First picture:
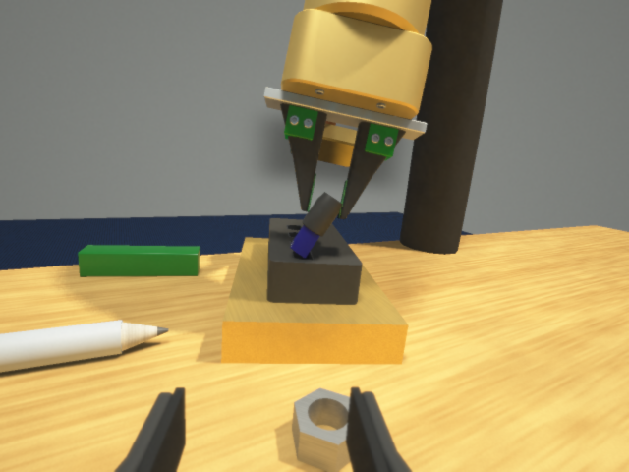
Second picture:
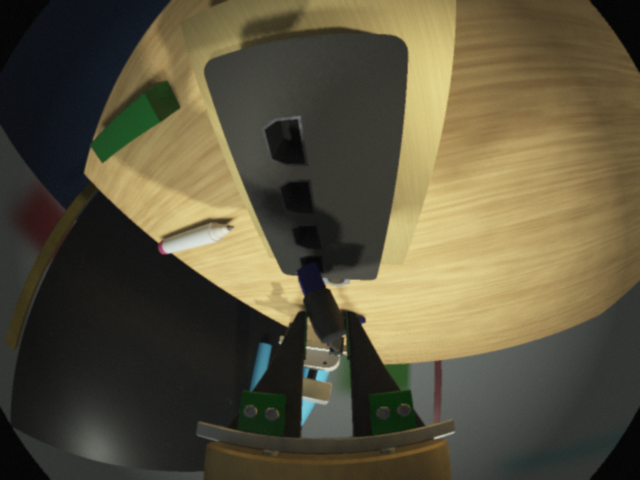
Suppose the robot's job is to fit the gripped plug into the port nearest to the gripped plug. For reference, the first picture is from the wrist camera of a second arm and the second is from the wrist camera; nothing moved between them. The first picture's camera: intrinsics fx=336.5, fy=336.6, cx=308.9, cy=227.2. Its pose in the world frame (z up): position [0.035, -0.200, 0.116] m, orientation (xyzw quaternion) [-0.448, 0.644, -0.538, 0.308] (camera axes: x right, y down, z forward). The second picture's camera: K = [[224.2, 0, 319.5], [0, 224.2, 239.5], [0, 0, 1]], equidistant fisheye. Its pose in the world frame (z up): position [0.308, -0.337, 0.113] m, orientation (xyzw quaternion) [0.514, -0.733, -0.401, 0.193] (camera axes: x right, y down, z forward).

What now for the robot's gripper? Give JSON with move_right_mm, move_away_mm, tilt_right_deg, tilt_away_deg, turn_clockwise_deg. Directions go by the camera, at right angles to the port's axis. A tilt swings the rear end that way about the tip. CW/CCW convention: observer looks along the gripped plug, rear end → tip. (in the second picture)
{"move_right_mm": 2.6, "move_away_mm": -3.8, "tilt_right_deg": -28, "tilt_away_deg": 8, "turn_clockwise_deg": -6}
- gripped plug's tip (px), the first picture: (297, 250)
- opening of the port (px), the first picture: (302, 254)
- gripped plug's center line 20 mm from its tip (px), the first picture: (315, 223)
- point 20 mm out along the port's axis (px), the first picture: (304, 223)
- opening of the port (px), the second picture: (312, 264)
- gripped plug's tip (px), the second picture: (306, 272)
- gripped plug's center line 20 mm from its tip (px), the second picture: (319, 303)
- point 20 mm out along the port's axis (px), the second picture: (306, 298)
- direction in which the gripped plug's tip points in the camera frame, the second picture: [-0.37, -0.70, 0.61]
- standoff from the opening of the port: 3.7 mm
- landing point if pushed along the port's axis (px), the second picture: (307, 267)
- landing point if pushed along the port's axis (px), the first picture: (297, 256)
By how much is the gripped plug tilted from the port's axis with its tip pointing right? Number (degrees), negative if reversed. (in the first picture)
-28.9
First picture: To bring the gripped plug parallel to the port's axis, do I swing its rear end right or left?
left
